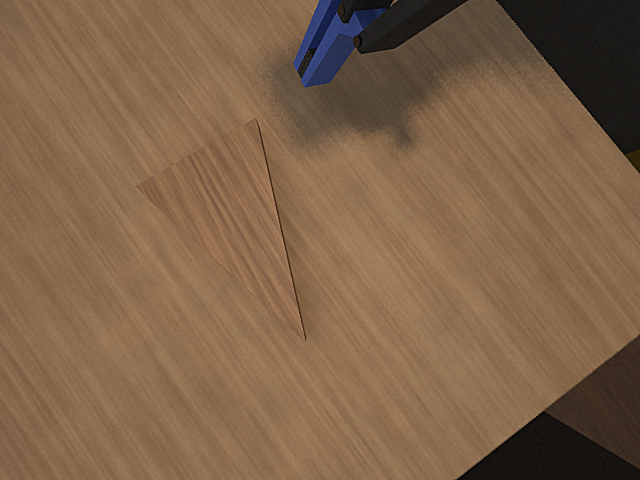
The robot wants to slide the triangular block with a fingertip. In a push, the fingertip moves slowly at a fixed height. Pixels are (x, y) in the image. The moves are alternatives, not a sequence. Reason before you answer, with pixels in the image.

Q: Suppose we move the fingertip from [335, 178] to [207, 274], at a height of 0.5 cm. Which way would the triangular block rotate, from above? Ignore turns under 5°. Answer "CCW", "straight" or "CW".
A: Center of mass: [234, 215]
Looking along the push, its line passes 1.8 cm left of the center of mass.
Pushing on the left turns it clockwise.
Answer: CW

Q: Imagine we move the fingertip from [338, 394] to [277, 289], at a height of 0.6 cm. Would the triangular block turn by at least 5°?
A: Center of mass: [234, 215]
The line of the push goes through the center of mass.
That leaves almost no lever to turn it.
Answer: No
